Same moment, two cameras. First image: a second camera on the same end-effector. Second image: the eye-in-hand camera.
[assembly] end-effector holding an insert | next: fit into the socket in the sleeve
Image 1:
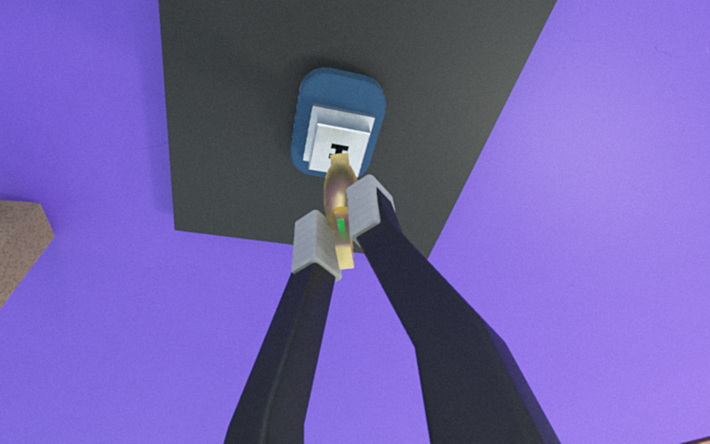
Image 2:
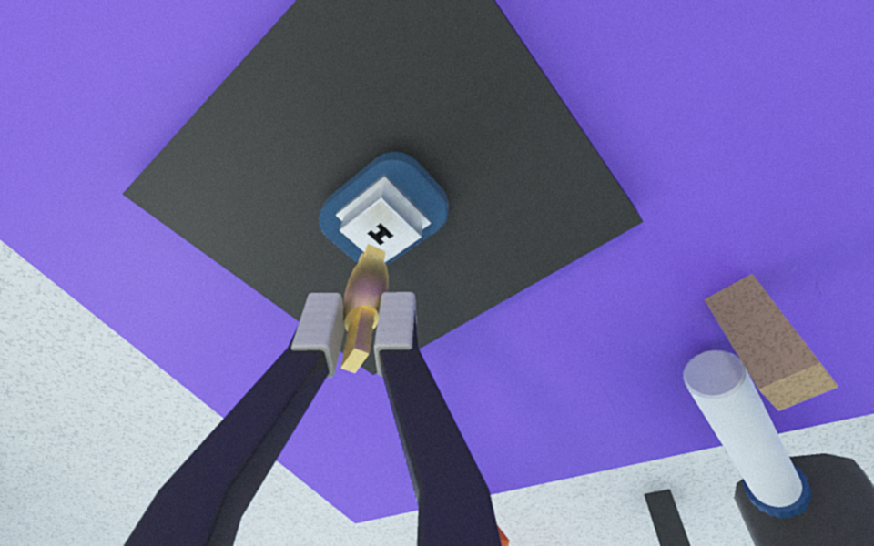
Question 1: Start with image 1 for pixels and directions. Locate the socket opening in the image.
(338,152)

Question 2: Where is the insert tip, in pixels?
(340,160)

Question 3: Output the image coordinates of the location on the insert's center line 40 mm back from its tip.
(344,242)

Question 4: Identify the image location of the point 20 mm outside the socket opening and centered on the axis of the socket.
(340,183)

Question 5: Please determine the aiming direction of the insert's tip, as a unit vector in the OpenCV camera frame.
[-0.06, -0.68, 0.73]

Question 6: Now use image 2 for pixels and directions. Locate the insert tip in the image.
(372,253)

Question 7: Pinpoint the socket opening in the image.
(380,234)

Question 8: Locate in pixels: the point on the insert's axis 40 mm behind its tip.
(357,343)

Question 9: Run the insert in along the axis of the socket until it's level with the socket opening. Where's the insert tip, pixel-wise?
(376,237)

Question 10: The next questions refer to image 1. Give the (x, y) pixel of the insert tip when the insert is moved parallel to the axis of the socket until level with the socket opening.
(339,147)

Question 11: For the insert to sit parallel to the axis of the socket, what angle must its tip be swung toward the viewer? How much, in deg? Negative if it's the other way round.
-2

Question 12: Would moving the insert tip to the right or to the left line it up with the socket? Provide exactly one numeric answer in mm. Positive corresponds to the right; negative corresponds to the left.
-0.5

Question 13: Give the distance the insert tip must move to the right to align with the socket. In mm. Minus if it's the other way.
-0.5

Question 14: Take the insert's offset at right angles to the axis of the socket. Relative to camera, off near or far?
Near

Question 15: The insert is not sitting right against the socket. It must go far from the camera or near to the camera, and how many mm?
Far from the camera, by 2.0 mm.

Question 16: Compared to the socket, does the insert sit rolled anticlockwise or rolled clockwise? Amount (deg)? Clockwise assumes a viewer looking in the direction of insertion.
anticlockwise, 20 degrees

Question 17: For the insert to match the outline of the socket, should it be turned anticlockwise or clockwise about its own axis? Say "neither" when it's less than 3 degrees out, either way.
clockwise

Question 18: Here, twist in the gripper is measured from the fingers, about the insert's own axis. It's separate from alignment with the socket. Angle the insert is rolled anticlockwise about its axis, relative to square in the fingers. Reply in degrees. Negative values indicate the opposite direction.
-31
